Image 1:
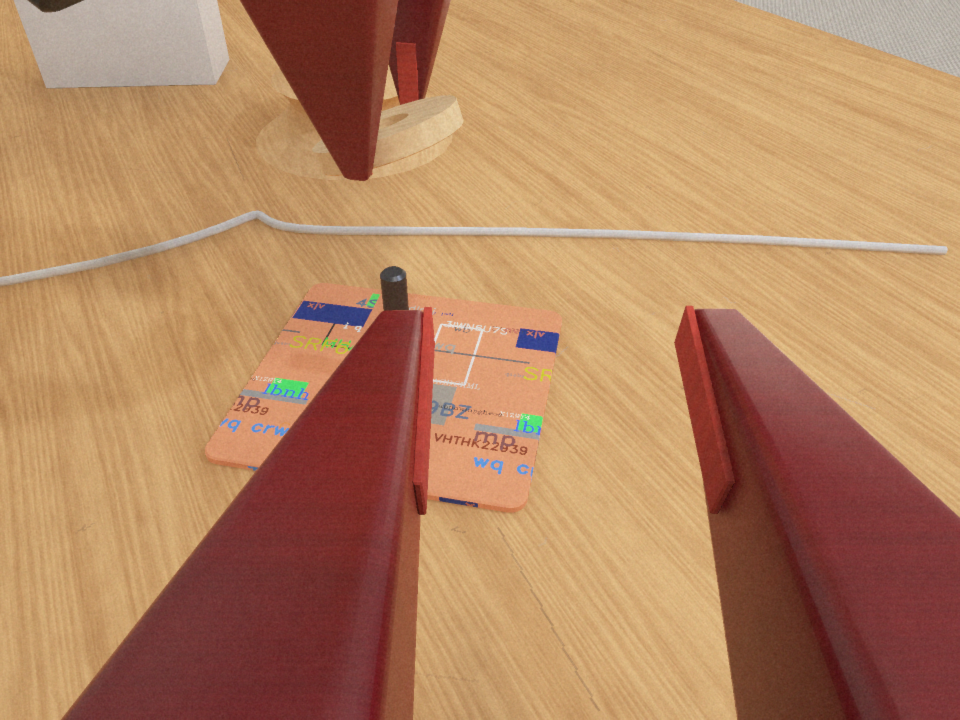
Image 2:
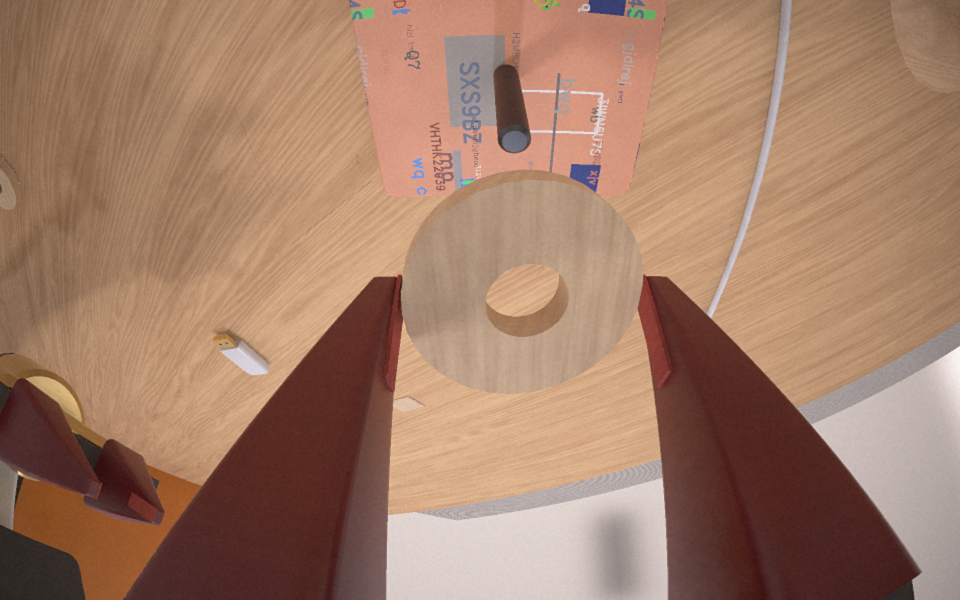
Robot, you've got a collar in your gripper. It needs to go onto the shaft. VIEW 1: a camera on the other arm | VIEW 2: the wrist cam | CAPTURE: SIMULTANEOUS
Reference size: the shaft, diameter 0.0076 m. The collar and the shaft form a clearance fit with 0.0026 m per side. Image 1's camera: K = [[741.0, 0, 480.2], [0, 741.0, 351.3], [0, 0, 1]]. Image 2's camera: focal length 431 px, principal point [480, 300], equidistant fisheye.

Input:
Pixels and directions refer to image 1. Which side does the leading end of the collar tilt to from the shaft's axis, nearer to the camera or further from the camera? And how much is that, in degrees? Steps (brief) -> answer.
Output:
If it were straight, the collar would be seen about 66° from end-on
It's seen about 79° from end-on
Its rear end leans 79 - 66 = 13° further from the camera, so its leading end points nearer to the camera
Answer: Nearer, 13°

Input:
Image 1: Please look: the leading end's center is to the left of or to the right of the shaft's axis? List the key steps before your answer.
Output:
Leading end at [392, 145], shaft at [392, 271]
Gap along the axis ≈ 39.1 mm
Pushed straight on, it lands at [402, 275]
Its miss has a component of 9.3 px to the right
Scale that way ≈ 3.51 px/mm
Offset = 9.3 / 3.51 = 2.6 mm
Answer: Right

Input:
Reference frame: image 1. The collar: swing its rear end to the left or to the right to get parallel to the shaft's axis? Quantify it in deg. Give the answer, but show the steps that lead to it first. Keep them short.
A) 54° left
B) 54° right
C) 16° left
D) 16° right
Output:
Leading end at [392, 145]
10 mm back along its center line: [378, 106]
If it were straight, that would be at [389, 106]
The difference has a component of 11.5 px to the left
At about 4.12 px/mm, that's 11.5 / 4.12 = 2.8 mm
Its rear end leans asin(2.8 / 10) = 16° that way, so its leading end points to the right
Answer: D

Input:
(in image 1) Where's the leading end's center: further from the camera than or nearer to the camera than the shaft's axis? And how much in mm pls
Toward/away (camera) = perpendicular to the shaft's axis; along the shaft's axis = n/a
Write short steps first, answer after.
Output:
Image 1: leading end at [392, 145], shaft at [392, 271]
Image 2: leading end at [520, 283], shaft at [514, 141]
Let g be the gap along the axis, d the offset away from image 1's camera, and s the offset to the right in image 1
s ≈ 2.6 mm
In image 1 it looks 31.4 mm out along the axis: 0.83 g + 0.55 d = 31.4
In image 2 it looks -1.6 mm across the axis (right is positive): 0.98 d + 0.2 s = -1.6
Solving: g = 39.3 mm, d = -2.2 mm
Answer: Nearer, 2.2 mm
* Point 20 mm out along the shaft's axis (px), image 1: [387, 209]
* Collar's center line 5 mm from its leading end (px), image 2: [526, 299]
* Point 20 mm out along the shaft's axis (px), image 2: [521, 195]
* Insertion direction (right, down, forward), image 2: [0.00, -0.78, 0.62]
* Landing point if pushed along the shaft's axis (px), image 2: [508, 153]
